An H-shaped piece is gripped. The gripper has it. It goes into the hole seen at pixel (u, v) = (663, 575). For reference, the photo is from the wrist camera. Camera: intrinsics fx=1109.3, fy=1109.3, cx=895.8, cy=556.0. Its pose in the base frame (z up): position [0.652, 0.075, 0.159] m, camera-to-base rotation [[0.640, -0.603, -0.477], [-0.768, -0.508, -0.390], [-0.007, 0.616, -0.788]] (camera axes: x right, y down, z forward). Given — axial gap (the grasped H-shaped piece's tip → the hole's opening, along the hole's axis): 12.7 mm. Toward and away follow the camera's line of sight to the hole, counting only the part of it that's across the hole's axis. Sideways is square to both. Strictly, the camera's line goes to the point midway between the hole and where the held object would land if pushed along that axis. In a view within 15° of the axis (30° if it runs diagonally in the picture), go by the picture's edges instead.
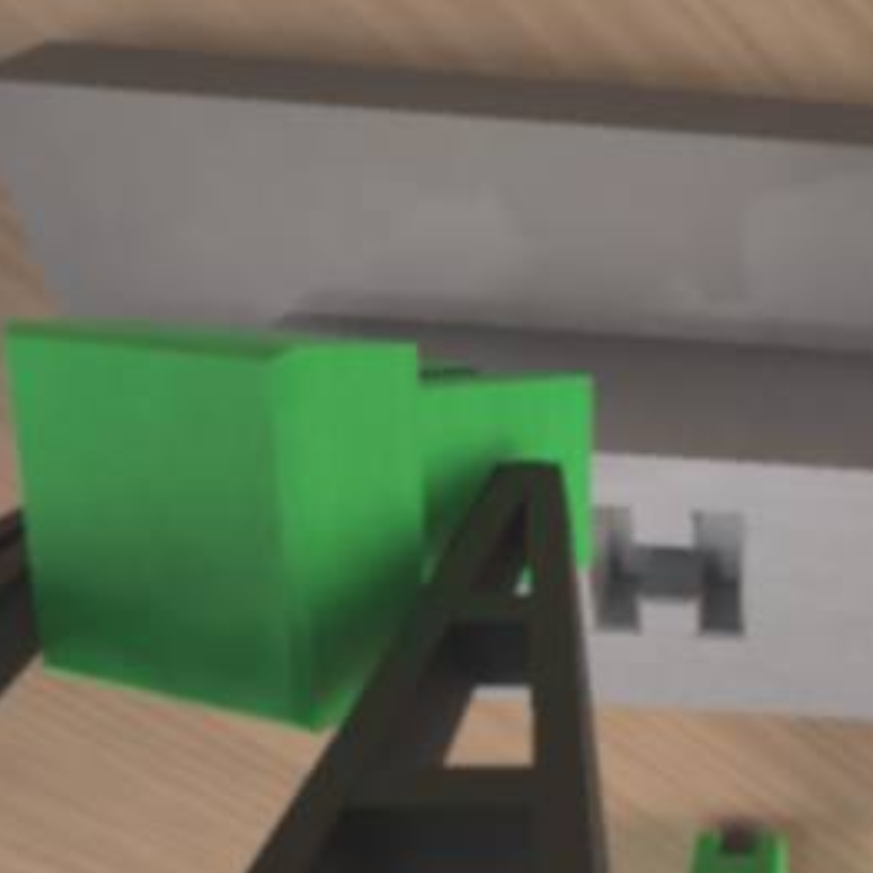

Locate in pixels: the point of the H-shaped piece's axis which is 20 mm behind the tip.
(372, 486)

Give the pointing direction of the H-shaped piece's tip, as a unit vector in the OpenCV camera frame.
[0.33, -0.19, 0.92]

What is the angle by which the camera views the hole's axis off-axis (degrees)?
40.6

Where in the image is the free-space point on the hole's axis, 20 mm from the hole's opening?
(633, 685)

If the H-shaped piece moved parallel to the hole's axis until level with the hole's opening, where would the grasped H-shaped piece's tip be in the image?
(548, 400)

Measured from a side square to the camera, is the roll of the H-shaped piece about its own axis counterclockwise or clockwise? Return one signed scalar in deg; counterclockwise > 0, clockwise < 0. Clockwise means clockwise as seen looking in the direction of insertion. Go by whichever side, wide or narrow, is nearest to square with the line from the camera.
-14.2

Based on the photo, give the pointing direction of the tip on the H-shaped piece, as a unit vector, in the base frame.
[-0.11, -0.52, -0.85]

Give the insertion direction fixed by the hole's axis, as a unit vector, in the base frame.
[0.00, 0.00, -1.00]

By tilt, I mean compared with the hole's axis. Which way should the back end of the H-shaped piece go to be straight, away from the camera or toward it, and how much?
Away from the camera, 15.9 degrees.

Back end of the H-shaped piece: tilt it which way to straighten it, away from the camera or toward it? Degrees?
Away from the camera, 15.9°

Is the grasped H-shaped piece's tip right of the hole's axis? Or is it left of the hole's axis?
left

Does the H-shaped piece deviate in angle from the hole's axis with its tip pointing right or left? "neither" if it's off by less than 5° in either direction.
right

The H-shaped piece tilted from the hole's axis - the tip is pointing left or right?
right

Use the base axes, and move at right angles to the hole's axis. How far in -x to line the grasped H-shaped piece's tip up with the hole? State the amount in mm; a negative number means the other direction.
+13

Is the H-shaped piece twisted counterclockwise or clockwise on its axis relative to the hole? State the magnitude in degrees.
5.1° counterclockwise

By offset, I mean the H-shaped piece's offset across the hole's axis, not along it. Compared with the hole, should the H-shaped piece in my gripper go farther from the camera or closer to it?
It should go farther from the camera.
